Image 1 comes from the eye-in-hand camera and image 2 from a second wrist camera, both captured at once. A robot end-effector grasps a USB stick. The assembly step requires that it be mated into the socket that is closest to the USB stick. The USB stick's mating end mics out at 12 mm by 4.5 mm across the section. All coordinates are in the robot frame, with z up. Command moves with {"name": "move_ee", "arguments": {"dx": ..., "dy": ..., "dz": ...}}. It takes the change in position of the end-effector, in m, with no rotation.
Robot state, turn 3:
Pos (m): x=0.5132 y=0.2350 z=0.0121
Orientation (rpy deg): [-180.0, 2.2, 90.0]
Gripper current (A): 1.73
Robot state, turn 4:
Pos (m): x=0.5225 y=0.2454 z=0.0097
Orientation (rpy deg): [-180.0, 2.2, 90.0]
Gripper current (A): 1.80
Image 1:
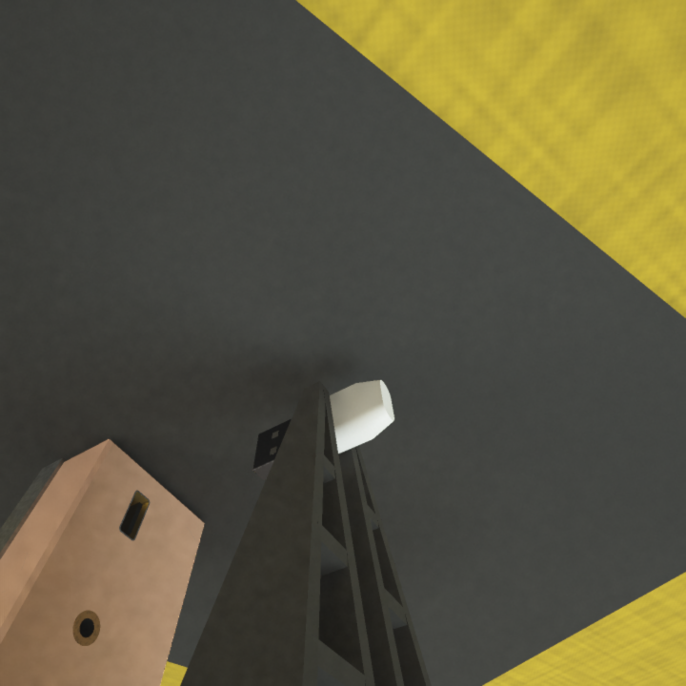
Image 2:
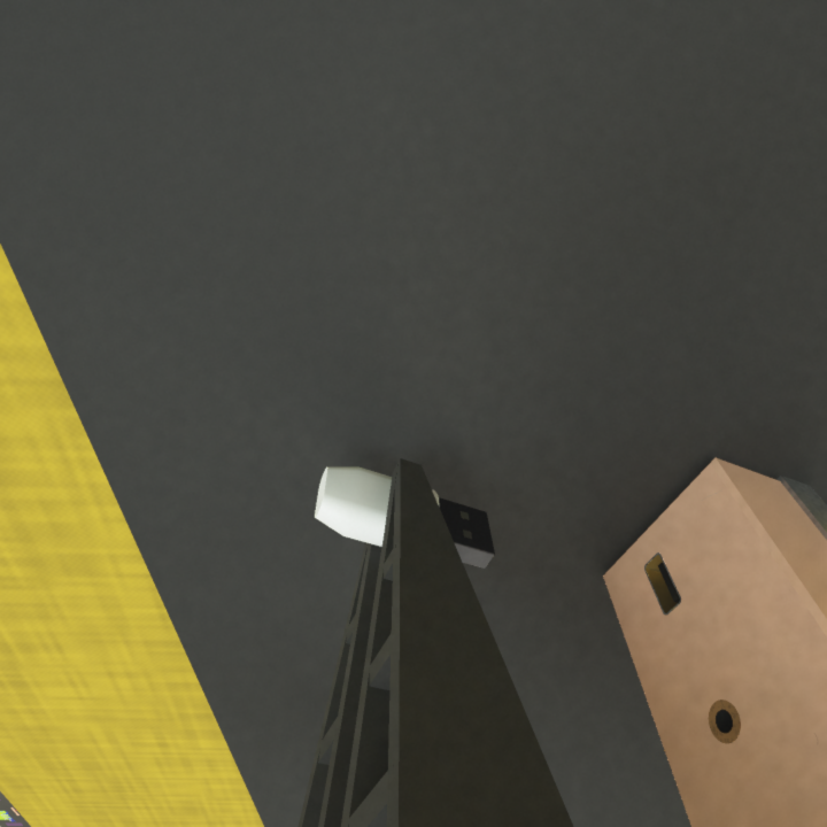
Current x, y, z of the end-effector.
x=0.5225 y=0.2454 z=0.0097

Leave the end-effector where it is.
{"name": "move_ee", "arguments": {"dx": 0.0000, "dy": 0.0000, "dz": 0.0000}}

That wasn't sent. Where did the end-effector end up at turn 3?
x=0.5132 y=0.2350 z=0.0121
